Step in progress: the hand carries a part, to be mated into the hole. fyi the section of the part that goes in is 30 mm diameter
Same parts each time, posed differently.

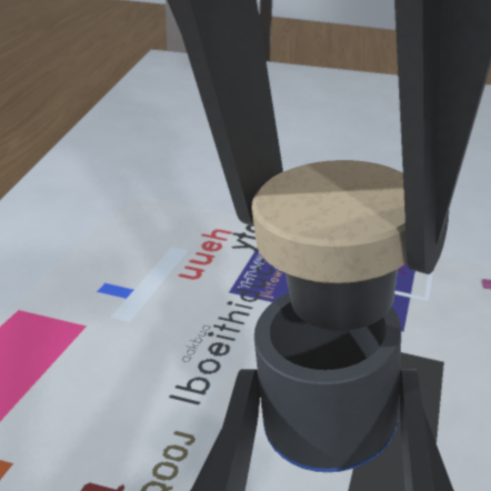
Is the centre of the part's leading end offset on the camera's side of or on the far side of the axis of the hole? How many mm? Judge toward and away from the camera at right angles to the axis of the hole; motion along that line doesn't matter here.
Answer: 4 mm to the far side
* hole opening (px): x=328, y=327
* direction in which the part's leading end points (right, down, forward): [0.01, 0.89, 0.46]

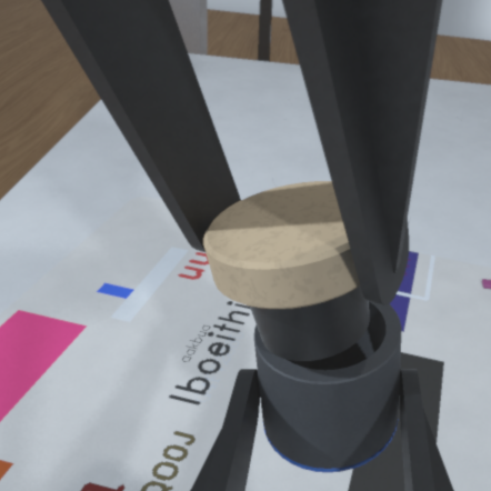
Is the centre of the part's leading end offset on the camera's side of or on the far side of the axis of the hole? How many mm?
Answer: 6 mm to the camera's side
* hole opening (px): x=328, y=327
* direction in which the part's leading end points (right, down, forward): [0.14, 0.91, 0.40]

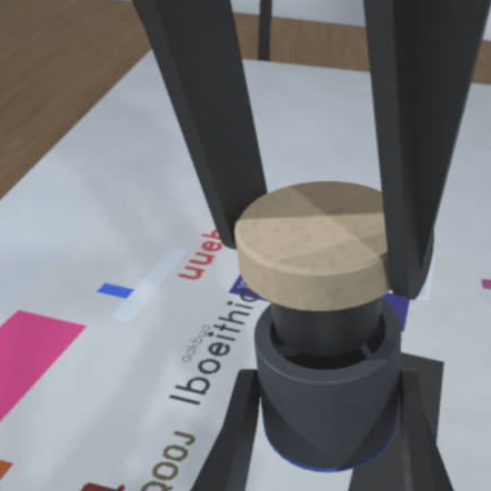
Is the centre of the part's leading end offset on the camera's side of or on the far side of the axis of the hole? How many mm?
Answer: 0 mm
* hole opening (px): x=328, y=327
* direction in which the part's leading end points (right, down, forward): [0.00, 0.88, 0.47]

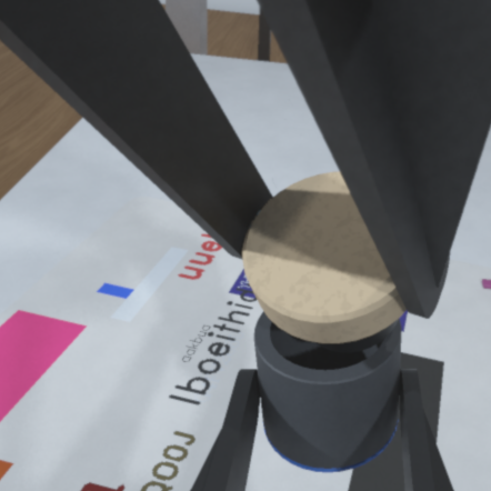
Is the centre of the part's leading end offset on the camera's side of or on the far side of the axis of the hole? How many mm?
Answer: 3 mm to the far side
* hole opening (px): x=328, y=327
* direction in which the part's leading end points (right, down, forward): [0.12, 0.65, 0.75]

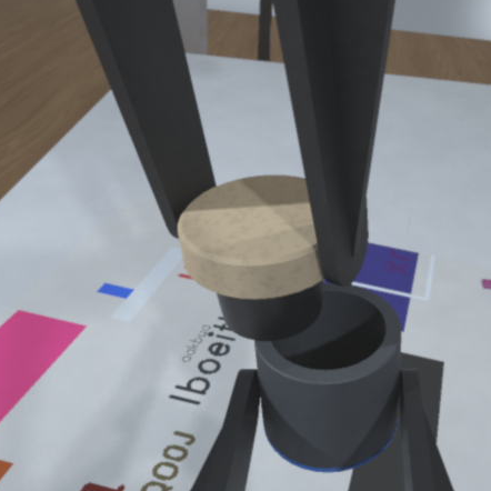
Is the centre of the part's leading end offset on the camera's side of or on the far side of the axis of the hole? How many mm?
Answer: 10 mm to the far side
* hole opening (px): x=328, y=327
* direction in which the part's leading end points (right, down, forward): [0.01, 0.87, 0.49]

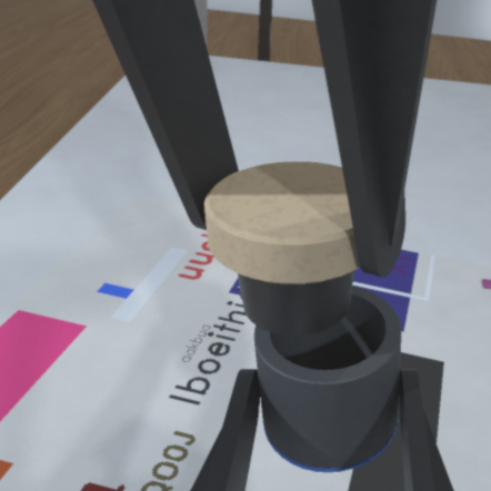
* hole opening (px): x=328, y=327
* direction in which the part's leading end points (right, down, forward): [-0.04, 0.90, 0.43]

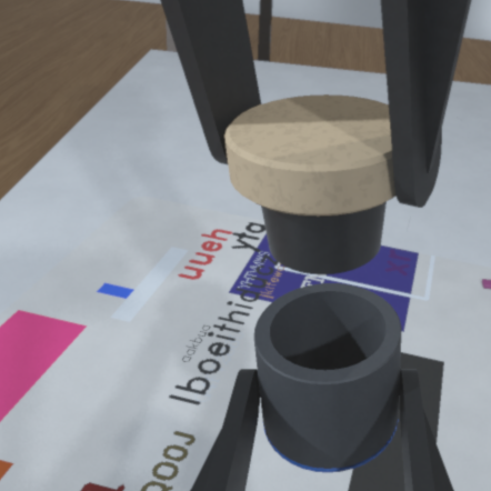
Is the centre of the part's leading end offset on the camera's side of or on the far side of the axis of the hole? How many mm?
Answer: 0 mm
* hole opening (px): x=328, y=327
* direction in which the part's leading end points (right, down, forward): [0.00, 0.88, 0.47]

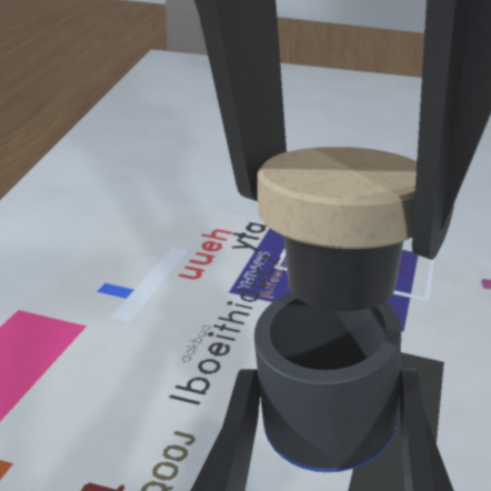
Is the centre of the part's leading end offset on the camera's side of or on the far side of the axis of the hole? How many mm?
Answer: 1 mm to the far side
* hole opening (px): x=328, y=327
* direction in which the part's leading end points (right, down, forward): [-0.05, 0.94, 0.33]
